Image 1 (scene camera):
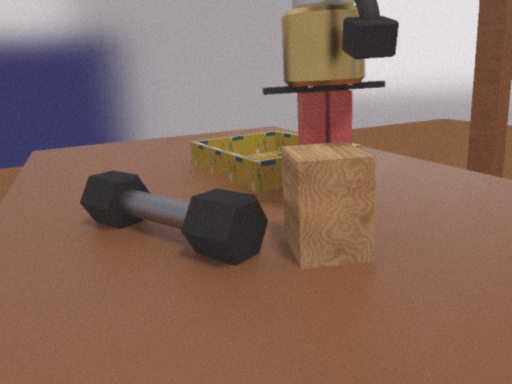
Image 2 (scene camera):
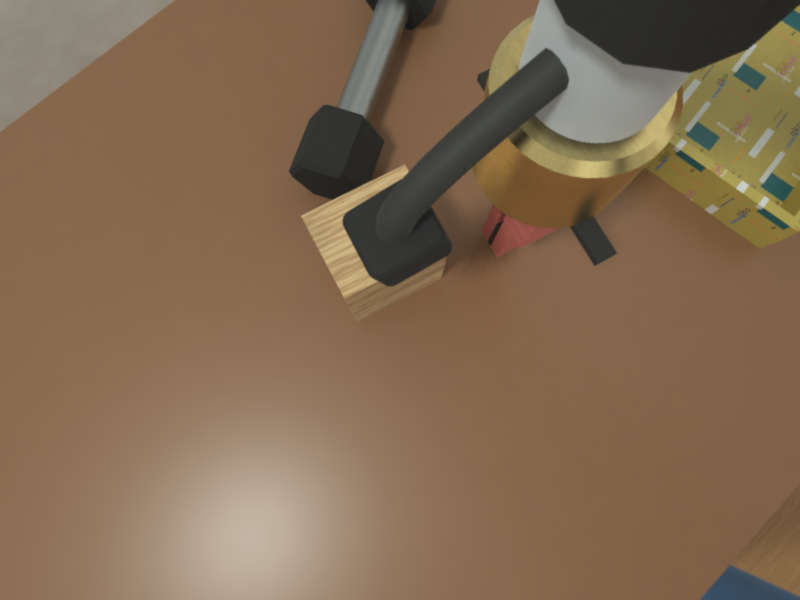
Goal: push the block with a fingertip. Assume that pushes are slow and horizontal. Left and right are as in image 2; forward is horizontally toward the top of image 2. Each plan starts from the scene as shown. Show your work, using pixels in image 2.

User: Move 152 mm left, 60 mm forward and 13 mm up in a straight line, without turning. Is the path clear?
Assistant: Path of the gripper's tip: (502, 236) to (278, 146)
Height above the table: 9 mm to 21 mm
After 58 mm, a finger hits the block at (406, 175).
Answer: No

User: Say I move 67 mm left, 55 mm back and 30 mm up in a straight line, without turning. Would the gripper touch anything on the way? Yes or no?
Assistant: Path of the gripper's tip: (502, 236) to (403, 307)
Height above the table: 9 mm to 39 mm
After 41 mm, a finger hits the block at (449, 244).
Answer: Yes

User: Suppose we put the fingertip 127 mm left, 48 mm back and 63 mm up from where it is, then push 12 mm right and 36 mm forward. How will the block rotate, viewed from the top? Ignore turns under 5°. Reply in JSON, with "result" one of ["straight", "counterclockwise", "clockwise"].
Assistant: Center of mass: (378, 250)
Path: (294, 283) to (318, 220)
Looking along the push, its line passes 33 mm left of the center of mass.
Pushing on the left turns it clockwise.
Answer: {"result": "clockwise"}
